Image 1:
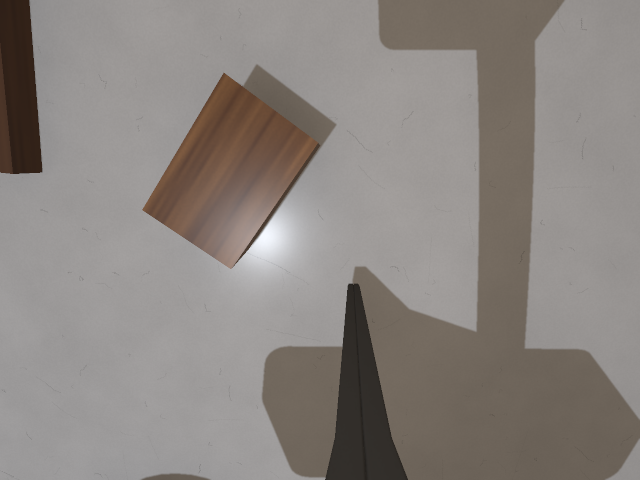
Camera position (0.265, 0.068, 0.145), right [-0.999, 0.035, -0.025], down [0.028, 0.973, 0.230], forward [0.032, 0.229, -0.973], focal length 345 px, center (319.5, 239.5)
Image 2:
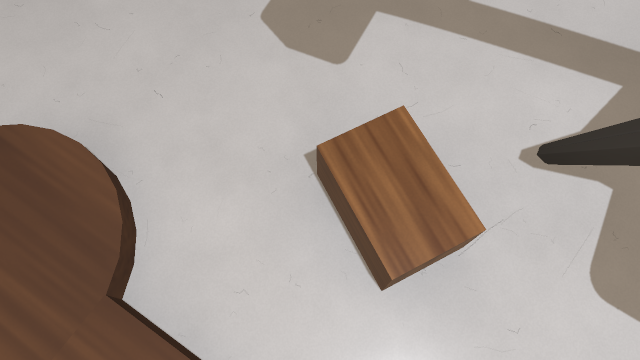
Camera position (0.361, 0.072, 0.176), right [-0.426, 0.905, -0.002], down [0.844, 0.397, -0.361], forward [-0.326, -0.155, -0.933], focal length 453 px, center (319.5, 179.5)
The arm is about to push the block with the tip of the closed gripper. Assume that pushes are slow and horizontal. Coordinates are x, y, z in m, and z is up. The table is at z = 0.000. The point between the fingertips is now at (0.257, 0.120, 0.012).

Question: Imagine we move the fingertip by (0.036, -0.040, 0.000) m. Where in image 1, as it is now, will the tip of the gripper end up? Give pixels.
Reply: (258, 191)

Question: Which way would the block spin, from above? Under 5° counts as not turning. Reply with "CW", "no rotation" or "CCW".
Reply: no rotation

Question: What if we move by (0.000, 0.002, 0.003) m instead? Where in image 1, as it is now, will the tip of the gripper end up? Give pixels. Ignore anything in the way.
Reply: (353, 294)

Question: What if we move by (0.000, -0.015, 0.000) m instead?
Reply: (352, 251)
